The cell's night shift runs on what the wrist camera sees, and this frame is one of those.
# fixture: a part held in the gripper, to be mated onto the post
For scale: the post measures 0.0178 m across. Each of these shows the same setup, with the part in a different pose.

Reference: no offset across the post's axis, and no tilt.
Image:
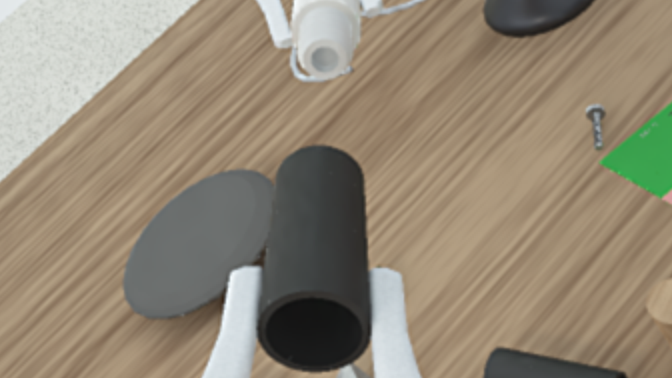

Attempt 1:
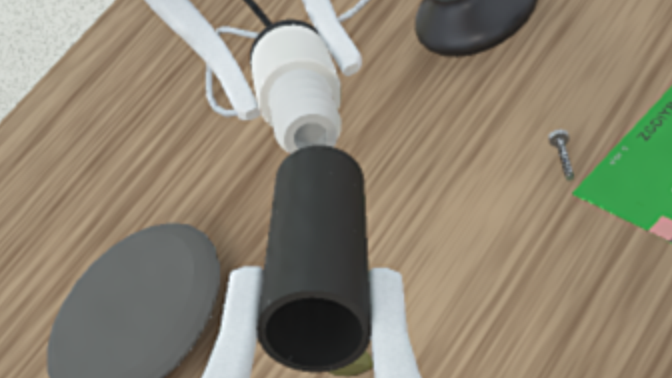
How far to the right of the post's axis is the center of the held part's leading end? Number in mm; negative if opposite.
-0.6
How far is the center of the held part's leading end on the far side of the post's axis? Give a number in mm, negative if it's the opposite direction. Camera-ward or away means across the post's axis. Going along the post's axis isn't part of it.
2.1
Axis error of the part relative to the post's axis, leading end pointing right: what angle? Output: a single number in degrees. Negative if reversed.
9.4
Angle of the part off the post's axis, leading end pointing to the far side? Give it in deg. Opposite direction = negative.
2.1
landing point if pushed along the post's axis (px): (310, 145)

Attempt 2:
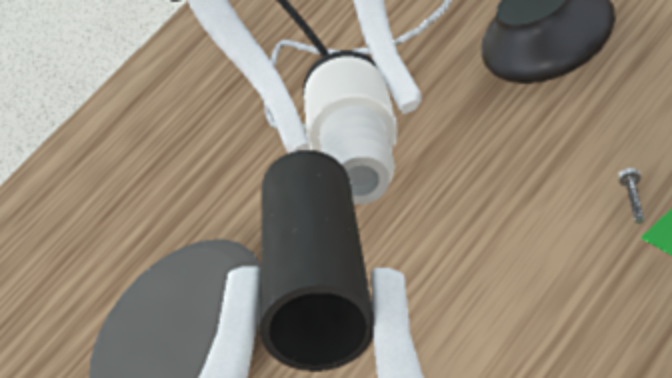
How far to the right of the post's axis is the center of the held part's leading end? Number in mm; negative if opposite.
-13.4
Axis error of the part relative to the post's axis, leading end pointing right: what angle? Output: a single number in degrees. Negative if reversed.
-0.6
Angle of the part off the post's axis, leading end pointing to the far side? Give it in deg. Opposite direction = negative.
2.1
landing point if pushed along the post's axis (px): (305, 186)

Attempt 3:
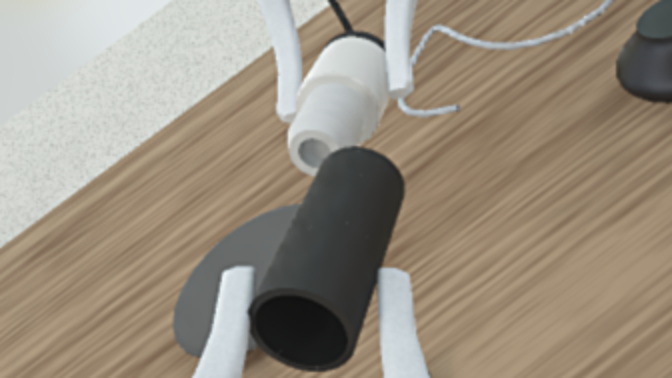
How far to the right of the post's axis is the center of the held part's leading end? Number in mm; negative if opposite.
13.5
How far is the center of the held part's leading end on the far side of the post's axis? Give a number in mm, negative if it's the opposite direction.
-5.0
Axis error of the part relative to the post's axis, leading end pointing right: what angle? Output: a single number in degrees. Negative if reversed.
0.2
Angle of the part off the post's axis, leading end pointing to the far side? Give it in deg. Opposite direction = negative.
0.4
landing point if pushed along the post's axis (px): (370, 161)

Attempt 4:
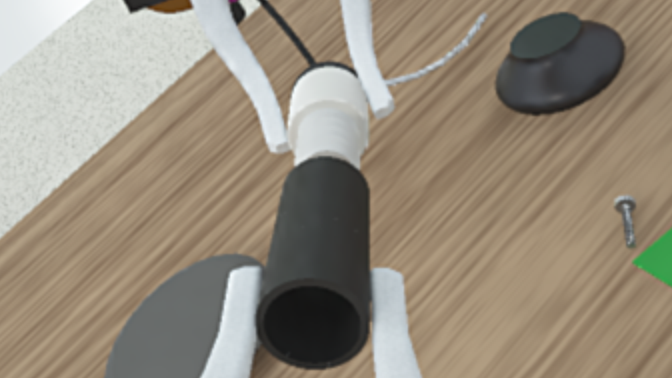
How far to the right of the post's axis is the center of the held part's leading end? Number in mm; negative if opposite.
-0.2
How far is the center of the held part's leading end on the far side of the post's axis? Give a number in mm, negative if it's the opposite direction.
-4.1
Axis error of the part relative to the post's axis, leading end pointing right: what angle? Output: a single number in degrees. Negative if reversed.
2.1
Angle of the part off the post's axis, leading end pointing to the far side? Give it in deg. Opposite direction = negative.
2.5
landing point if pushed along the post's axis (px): (327, 159)

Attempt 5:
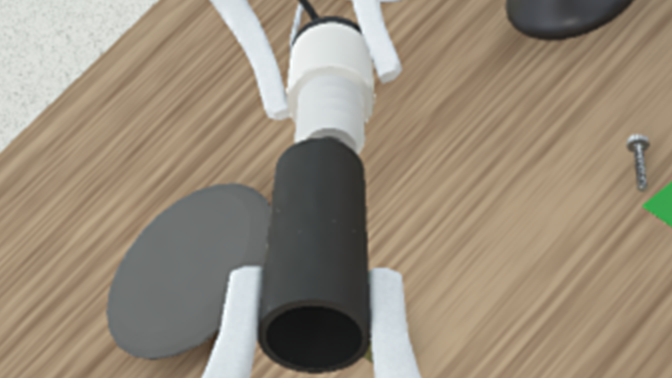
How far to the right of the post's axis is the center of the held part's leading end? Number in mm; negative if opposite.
-2.2
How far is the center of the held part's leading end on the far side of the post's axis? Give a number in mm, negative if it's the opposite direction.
-0.9
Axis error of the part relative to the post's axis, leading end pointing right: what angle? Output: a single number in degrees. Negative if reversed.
0.0
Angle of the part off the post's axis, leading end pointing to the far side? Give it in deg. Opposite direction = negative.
0.0
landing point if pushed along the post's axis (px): (320, 147)
